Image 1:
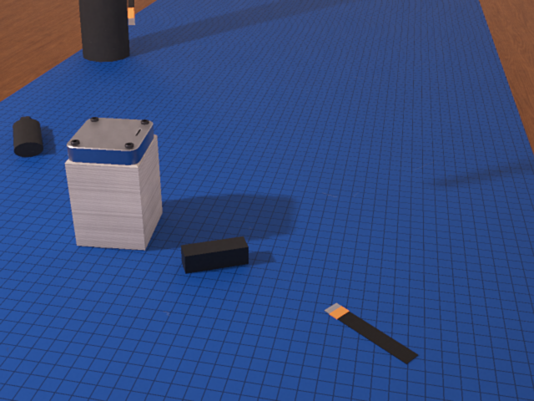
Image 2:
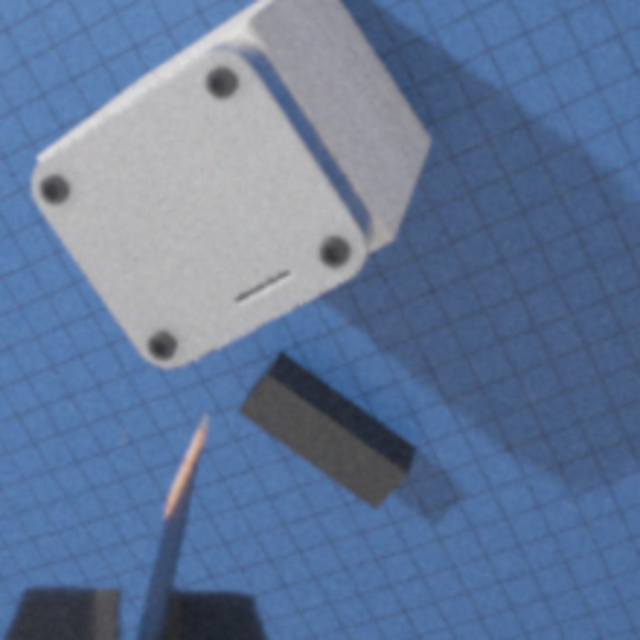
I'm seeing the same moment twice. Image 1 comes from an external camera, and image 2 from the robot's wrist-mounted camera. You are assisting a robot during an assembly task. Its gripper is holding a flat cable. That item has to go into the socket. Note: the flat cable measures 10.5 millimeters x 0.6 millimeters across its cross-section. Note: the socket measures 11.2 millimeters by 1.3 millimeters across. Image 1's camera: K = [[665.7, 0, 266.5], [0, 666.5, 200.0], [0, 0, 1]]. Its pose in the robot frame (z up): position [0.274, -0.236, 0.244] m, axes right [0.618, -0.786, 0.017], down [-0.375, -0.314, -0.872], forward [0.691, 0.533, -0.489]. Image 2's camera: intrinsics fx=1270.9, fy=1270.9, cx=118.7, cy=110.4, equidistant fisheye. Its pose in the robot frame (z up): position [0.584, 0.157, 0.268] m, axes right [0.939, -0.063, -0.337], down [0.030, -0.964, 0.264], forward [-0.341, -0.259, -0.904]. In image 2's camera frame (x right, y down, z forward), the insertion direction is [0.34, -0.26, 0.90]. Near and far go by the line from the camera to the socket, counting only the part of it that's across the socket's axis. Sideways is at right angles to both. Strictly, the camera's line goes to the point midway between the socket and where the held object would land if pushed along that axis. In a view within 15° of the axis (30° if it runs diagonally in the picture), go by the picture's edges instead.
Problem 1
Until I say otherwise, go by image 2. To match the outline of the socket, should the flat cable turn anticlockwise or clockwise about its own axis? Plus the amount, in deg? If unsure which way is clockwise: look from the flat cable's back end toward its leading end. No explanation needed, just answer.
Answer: Clockwise, 35 degrees

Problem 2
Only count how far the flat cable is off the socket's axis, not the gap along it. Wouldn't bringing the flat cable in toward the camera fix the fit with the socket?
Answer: No

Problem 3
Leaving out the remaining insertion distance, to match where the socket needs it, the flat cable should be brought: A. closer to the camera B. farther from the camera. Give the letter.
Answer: B

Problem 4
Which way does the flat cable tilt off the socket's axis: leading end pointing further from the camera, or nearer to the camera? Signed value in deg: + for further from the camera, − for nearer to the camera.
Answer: 14

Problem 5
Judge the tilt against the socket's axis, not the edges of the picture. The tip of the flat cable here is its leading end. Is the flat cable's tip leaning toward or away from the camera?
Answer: It's leaning away from the camera.

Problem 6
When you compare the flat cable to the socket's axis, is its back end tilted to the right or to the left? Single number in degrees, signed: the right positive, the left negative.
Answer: 6
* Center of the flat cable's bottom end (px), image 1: x=131, y=25
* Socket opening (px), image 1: x=138, y=132
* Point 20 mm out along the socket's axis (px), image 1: x=135, y=102
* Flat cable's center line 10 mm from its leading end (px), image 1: x=131, y=7
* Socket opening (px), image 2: x=262, y=287
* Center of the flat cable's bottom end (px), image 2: x=190, y=451
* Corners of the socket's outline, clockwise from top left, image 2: x=233, y=298, x=286, y=269, x=290, y=276, x=238, y=304
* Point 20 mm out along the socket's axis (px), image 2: x=231, y=336
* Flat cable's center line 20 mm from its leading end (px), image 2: x=175, y=518
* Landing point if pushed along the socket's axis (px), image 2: x=303, y=255
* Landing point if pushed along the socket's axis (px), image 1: x=140, y=126
